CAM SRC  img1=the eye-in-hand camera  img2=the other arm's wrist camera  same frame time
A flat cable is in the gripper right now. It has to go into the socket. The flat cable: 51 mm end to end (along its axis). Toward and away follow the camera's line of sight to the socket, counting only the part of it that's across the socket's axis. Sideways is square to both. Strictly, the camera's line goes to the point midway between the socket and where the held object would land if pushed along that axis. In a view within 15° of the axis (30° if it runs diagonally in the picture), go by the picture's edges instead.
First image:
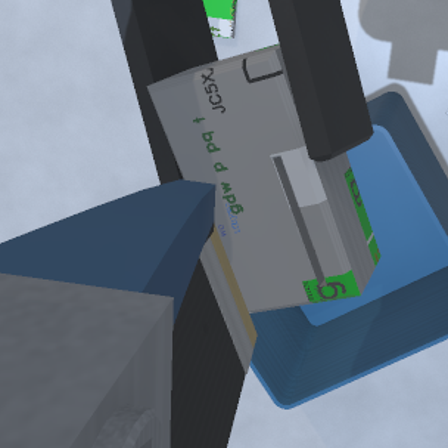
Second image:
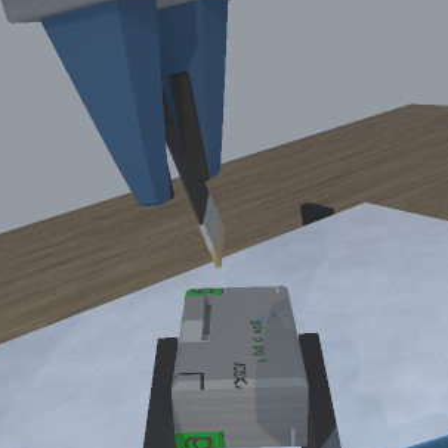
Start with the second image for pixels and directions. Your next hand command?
Swing the flat cable's rear end 19° right, pivoting on its tip. Shift the flat cable 3.9 mm left and 3.1 mm away from the camera. Then push it straight in.
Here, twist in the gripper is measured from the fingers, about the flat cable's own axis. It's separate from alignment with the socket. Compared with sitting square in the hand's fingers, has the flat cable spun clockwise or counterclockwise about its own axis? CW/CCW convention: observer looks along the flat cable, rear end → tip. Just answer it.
counterclockwise
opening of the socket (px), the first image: [299, 223]
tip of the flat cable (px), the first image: [226, 265]
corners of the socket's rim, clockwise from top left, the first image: [271, 158], [279, 156], [326, 286], [318, 287]
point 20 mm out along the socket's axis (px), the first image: [249, 283]
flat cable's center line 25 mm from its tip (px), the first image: [185, 363]
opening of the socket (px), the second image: [207, 314]
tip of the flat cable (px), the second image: [220, 247]
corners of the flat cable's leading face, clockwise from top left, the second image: [220, 230], [224, 229], [221, 266], [216, 268]
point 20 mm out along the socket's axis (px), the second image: [203, 236]
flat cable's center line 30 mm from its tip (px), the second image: [170, 121]
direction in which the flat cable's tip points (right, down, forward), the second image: [0.34, 0.87, 0.36]
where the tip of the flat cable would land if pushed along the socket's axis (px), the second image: [223, 318]
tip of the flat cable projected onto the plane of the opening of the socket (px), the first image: [275, 213]
